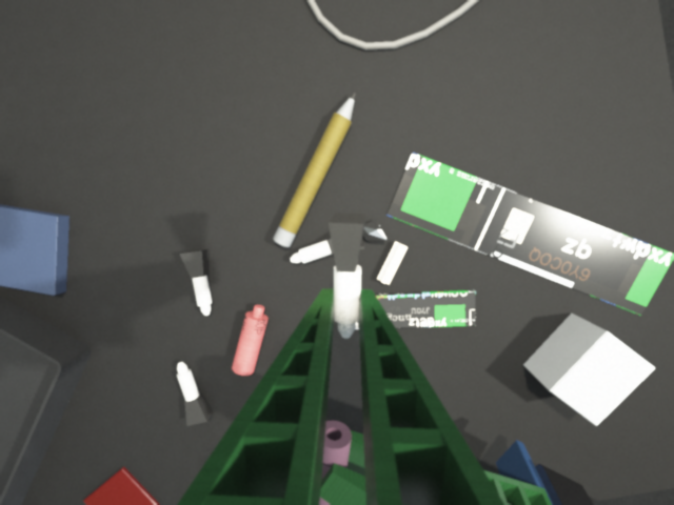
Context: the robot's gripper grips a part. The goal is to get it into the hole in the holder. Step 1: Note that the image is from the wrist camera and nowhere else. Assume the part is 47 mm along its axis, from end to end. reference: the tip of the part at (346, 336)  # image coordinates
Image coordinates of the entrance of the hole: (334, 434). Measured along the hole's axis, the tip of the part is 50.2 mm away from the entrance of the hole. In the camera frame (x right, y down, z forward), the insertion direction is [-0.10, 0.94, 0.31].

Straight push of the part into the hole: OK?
No. Tilt the part's tail end 5 deg to the right, pivoting on its tip. Move the part 1.3 mm away from the viewer. Then slide it straight in.

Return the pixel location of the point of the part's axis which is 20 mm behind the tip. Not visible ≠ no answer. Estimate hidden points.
(347, 289)

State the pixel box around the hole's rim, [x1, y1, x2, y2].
[326, 427, 342, 440]

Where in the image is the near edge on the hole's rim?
(333, 440)

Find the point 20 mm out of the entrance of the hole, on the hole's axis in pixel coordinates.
(338, 396)

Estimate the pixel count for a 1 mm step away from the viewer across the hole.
1.8

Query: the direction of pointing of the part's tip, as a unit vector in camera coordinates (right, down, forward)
[-0.01, 0.95, 0.32]

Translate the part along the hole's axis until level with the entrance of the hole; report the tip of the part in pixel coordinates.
(333, 436)

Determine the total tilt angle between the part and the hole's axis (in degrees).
6
